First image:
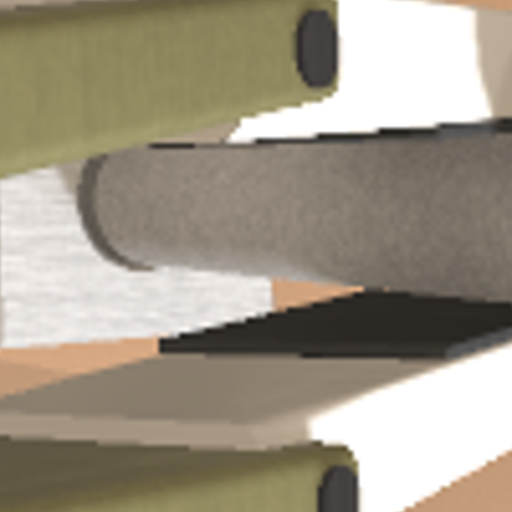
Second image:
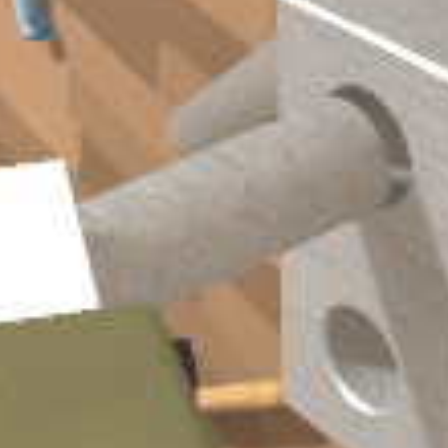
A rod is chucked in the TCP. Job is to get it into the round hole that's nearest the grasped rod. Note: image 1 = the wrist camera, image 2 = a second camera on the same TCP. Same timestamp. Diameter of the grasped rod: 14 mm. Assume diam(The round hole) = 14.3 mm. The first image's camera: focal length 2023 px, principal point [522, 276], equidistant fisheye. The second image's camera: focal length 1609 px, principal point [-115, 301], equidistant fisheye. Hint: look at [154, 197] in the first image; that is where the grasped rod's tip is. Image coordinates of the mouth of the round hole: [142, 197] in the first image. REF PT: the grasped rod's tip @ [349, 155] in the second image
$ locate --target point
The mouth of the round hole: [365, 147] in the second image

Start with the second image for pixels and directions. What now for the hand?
It's lined up and straight, so push it straight in.
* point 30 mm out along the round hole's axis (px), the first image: [299, 203]
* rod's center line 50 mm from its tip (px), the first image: [449, 212]
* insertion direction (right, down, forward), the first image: [-0.64, -0.05, 0.77]
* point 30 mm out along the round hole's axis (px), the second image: [162, 238]
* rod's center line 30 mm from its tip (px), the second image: [142, 247]
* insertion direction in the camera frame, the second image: [0.87, -0.37, 0.32]
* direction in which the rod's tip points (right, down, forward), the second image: [0.87, -0.37, 0.32]
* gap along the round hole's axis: 2.7 mm
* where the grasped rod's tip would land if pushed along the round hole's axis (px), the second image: [365, 147]
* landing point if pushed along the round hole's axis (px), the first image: [142, 197]

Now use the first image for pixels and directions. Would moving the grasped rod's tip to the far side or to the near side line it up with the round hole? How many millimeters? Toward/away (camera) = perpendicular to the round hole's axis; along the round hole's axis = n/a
far side, 0.1 mm
